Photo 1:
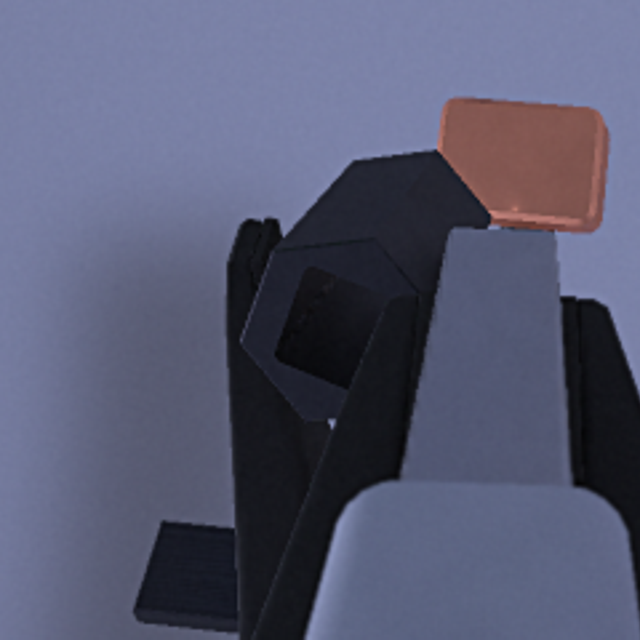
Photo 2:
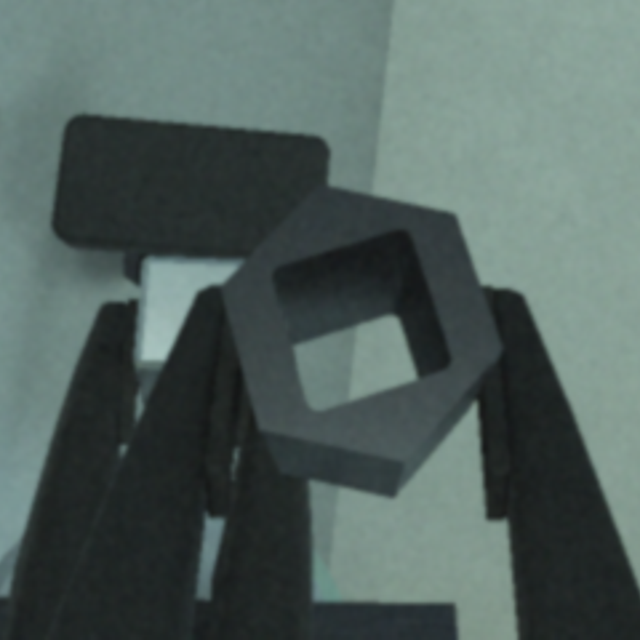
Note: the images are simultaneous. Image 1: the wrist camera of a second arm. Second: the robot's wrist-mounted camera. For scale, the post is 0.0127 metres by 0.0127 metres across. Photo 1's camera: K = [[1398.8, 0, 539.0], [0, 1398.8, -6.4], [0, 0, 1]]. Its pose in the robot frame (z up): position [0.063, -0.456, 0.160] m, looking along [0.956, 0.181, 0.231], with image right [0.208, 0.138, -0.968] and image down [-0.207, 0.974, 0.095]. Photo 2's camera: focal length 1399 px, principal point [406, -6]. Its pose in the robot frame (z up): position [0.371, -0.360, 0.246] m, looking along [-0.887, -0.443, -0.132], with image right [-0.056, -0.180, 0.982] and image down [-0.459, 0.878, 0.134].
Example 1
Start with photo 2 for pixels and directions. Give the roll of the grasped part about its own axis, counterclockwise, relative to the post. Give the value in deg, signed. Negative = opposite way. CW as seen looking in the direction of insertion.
19
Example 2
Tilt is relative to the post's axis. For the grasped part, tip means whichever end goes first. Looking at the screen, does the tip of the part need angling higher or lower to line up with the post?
Higher
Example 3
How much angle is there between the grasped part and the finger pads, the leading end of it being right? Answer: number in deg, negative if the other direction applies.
0
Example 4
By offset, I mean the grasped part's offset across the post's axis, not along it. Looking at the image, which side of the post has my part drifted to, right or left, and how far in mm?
Right, 19.0 mm
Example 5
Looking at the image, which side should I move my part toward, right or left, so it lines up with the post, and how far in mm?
Left, 19.0 mm
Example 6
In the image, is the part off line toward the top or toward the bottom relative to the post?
Toward the bottom
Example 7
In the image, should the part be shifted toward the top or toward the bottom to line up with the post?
Toward the top
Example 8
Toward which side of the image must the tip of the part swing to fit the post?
Left
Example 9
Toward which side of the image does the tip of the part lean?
Right
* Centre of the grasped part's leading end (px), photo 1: [339, 332]
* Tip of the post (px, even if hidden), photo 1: [500, 279]
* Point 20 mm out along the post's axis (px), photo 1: [504, 230]
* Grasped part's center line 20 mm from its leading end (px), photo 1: [378, 273]
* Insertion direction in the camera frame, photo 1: [0.01, 0.12, -0.99]
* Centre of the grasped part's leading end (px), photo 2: [359, 385]
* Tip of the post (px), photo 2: [194, 312]
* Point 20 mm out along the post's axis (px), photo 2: [197, 281]
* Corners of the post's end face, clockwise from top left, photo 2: [149, 262], [245, 266], [239, 363], [141, 359]
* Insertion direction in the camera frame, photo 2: [-0.16, 0.37, 0.92]
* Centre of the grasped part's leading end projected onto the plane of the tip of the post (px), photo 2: [357, 387]
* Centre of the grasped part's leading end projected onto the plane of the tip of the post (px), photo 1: [337, 337]
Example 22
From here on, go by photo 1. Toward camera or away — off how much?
11.2 mm away from the camera.
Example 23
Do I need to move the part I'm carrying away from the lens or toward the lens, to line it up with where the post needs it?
I need to move it toward the lens.
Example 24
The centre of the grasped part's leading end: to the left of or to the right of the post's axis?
Left
